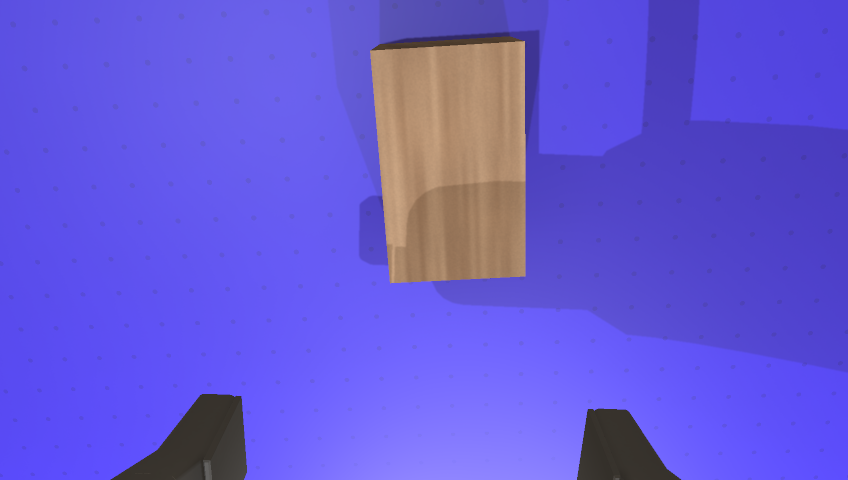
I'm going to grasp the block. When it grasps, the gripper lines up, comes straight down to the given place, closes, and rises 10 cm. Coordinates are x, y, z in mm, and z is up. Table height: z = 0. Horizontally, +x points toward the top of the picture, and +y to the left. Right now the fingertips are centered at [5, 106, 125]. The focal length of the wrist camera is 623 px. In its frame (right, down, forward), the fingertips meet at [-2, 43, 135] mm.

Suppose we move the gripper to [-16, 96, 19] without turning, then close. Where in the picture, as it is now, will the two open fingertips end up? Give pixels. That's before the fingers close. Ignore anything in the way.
[351, 302] and [540, 309]

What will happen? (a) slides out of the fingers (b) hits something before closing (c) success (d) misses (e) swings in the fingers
d

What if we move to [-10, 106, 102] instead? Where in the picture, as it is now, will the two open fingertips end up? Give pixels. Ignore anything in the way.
[274, 427] and [556, 437]

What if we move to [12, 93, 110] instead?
[316, 369] and [627, 380]

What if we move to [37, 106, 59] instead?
[295, 202] and [540, 211]

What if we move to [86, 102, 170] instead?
[83, 61] and [793, 90]

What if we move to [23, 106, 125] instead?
[236, 361] and [589, 375]

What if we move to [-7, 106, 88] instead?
[286, 384] and [547, 394]
